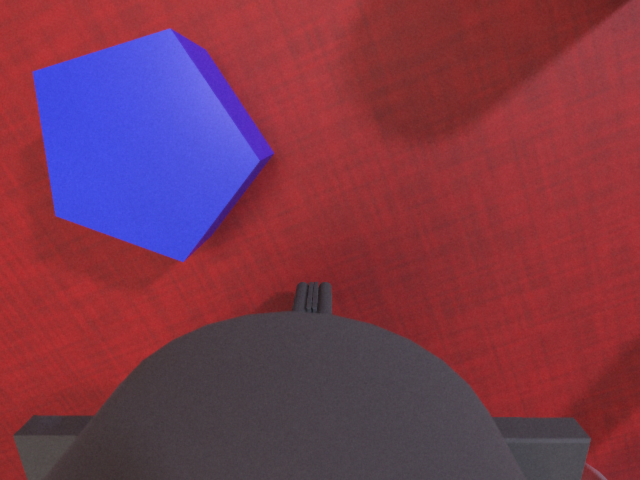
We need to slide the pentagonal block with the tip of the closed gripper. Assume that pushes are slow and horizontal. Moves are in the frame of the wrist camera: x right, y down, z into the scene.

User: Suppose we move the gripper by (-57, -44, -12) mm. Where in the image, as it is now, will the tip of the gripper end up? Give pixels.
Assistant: (156, 181)

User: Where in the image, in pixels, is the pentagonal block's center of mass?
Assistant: (162, 150)

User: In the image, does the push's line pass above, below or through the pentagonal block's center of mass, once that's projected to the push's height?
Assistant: Below it

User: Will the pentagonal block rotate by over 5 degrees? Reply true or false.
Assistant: true

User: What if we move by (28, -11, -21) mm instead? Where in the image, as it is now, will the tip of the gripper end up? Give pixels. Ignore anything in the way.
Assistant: (396, 273)

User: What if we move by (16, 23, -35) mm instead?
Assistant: (365, 391)
